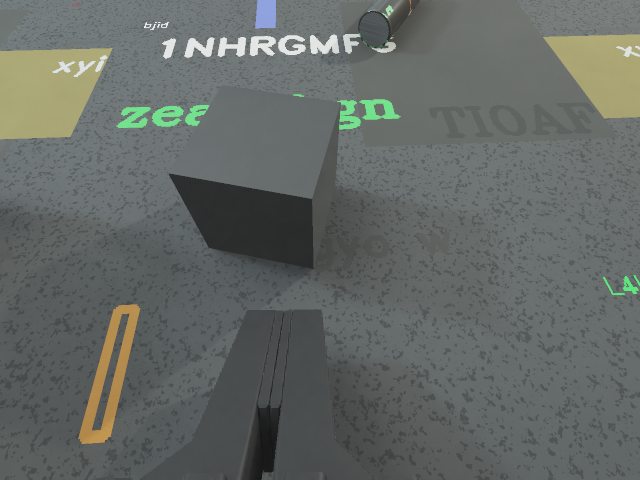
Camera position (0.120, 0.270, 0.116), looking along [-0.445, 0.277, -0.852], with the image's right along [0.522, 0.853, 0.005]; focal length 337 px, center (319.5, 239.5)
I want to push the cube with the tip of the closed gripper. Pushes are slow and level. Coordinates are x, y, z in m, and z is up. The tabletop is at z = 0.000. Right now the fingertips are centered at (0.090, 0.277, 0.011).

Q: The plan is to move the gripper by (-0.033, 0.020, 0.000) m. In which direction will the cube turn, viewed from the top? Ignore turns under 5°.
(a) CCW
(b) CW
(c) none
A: a
